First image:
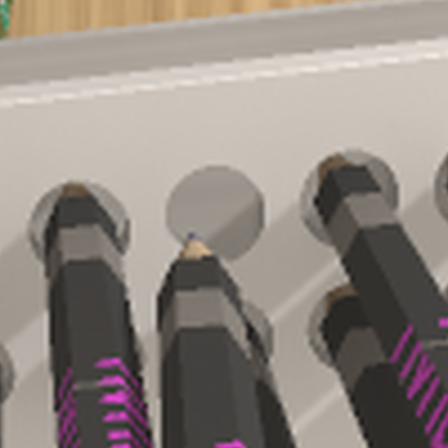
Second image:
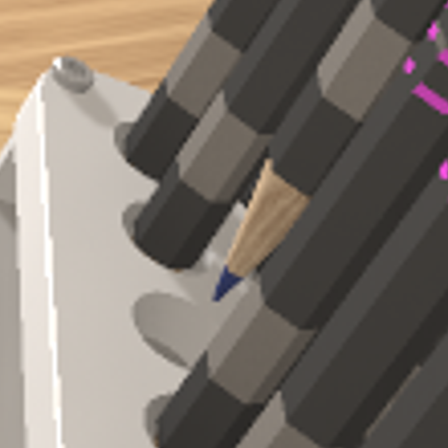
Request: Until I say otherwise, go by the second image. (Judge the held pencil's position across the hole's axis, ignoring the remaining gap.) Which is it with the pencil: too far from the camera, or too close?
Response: Too close to the camera, 4 mm.

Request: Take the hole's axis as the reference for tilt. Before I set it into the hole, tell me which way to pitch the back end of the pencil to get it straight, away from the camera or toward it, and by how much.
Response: Away from the camera by 4°

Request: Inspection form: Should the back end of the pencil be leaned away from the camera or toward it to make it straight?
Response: The back end should be leaned 4° away from the camera.
